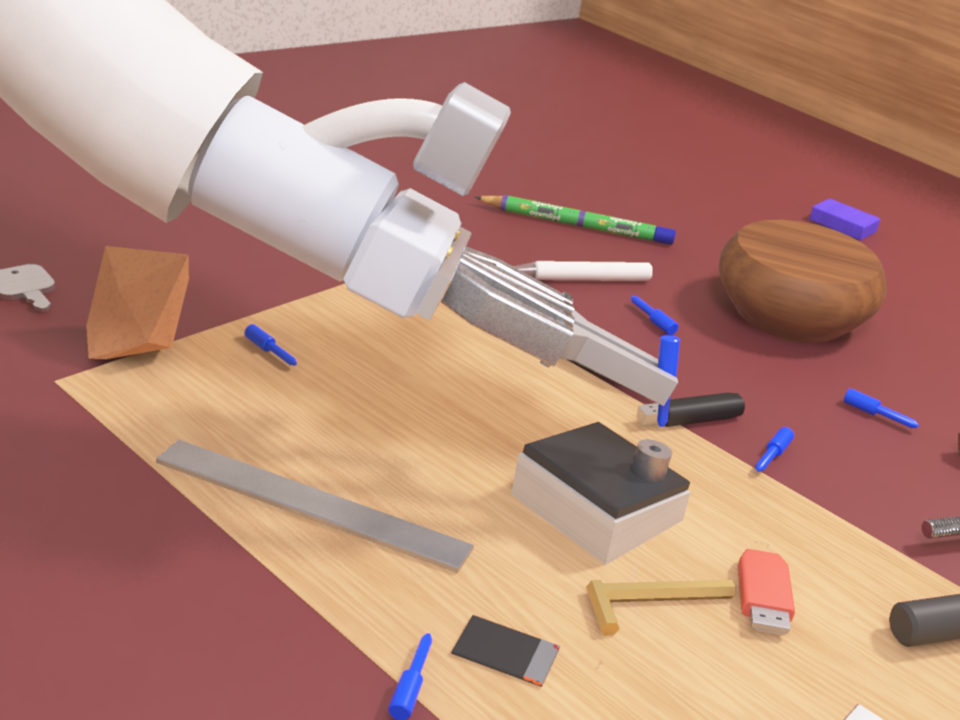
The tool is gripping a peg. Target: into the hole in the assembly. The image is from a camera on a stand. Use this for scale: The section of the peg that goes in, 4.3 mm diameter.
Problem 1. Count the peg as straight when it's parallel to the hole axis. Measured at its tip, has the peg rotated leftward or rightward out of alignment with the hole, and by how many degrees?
Rightward, 11.4°
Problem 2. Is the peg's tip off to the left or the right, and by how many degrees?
The right, 11.4°
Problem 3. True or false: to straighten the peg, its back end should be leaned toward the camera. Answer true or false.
true
